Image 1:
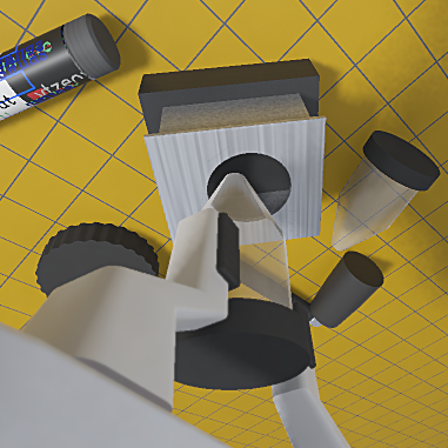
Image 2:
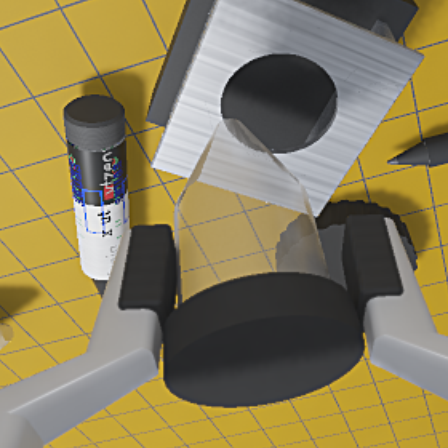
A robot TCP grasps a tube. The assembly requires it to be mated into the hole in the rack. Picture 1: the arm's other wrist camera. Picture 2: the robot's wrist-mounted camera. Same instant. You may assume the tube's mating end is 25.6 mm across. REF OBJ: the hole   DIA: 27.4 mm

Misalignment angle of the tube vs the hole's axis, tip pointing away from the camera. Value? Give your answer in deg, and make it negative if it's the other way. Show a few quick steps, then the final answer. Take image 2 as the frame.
If it were straight, the tube would be seen about 35° from end-on
It's seen about 43° from end-on
Its rear end leans 43 - 35 = 8° farther from the camera, so its tip points closer to the camera
So: -8
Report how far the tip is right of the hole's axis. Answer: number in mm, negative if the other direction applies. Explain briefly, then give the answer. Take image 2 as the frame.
Tip at [229, 129], hole at [279, 106]
Gap along the axis ≈ 9.4 mm
Pushed straight in, it lands at [230, 106]
Its miss has a component of 49.6 px left
Scale that way ≈ 4.33 px/mm
Offset = 49.6 / 4.33 = 11.5 mm
So: -11.5
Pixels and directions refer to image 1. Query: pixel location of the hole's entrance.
[249, 189]
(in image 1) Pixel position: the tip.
[235, 180]
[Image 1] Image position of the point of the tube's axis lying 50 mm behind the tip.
[234, 350]
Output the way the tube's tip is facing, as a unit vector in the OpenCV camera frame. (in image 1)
[-0.04, -0.76, 0.65]
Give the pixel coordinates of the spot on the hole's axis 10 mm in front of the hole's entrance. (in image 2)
[282, 131]
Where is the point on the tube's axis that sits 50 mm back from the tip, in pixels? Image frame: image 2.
[263, 347]
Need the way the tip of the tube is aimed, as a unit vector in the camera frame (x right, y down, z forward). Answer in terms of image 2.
[-0.17, -0.71, 0.68]
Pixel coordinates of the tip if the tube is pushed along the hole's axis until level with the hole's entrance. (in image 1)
[232, 163]
